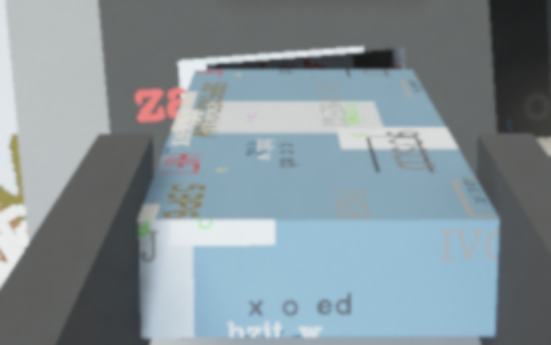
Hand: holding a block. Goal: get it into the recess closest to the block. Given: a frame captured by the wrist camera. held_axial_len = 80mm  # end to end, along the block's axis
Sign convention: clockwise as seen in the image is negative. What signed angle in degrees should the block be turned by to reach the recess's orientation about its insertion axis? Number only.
4
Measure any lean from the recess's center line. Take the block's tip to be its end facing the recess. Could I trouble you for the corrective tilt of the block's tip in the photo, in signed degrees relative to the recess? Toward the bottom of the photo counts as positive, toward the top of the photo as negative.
+7°
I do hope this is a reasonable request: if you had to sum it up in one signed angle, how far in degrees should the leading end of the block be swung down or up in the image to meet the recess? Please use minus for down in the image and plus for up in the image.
-7°
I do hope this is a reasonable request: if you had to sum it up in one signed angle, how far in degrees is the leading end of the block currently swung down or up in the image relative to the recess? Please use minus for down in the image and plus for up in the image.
+7°
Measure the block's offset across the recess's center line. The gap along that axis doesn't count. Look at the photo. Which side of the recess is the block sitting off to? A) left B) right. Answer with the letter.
A
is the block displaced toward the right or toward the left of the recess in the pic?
toward the left
